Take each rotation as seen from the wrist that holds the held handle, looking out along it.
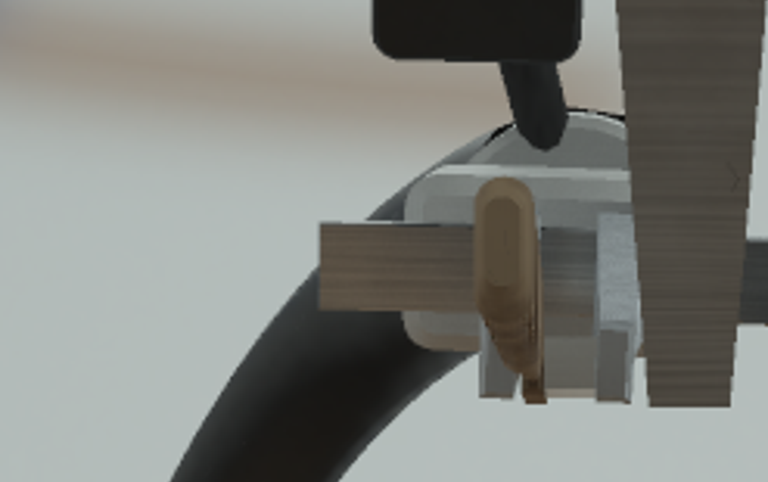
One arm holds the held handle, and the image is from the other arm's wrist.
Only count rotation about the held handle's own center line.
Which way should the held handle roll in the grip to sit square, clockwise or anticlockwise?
Anticlockwise
